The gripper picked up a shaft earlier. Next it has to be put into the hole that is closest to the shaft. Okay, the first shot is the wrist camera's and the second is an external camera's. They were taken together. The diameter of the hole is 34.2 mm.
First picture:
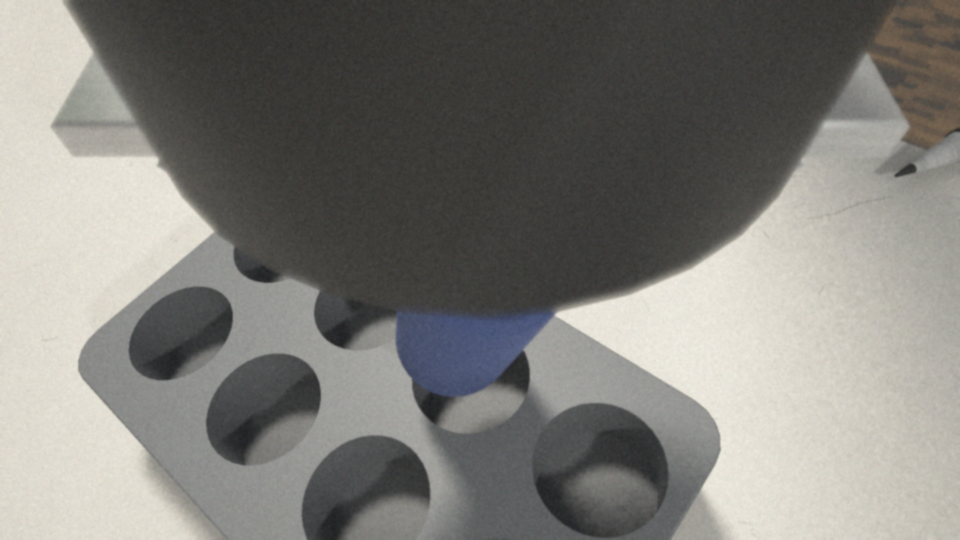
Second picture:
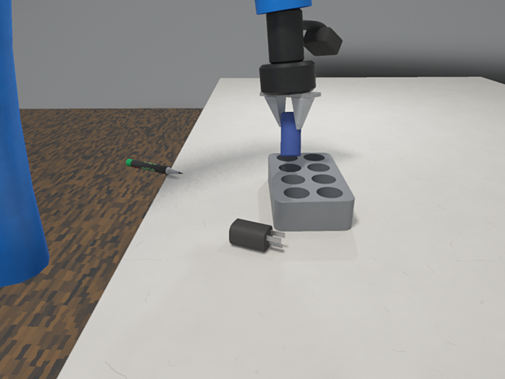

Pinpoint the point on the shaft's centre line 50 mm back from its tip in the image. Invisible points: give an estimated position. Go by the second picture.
(291, 122)
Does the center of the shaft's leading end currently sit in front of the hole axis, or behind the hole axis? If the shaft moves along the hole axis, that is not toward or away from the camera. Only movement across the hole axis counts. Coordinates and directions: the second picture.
In front
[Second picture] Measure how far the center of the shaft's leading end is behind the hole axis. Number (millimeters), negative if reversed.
-2.3
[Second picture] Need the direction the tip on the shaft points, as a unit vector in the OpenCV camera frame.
[-0.01, 1.00, 0.08]
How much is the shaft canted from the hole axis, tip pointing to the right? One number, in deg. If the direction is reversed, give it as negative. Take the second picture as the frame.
+1
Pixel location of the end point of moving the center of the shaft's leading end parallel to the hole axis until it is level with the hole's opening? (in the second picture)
(290, 168)
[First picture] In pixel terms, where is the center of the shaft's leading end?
(453, 339)
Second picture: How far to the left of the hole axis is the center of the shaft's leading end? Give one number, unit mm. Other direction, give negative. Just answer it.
-0.3
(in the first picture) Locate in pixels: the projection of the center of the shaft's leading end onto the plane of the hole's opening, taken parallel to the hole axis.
(464, 370)
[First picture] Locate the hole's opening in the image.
(470, 375)
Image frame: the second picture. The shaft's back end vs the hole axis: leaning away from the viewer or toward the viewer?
Away
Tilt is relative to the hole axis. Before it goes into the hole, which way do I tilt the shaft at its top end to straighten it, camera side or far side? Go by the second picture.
Camera side
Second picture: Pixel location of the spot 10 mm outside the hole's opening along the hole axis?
(290, 161)
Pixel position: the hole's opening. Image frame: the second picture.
(289, 167)
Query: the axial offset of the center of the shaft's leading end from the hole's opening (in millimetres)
19.1 mm
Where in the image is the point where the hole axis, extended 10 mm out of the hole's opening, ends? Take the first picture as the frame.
(465, 359)
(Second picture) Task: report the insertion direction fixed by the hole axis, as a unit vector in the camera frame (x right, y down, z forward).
[0.01, 0.90, 0.43]
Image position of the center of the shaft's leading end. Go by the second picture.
(290, 156)
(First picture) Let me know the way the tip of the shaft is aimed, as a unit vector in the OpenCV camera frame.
[-0.14, 0.35, 0.93]
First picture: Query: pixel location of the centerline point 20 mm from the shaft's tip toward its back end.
(462, 318)
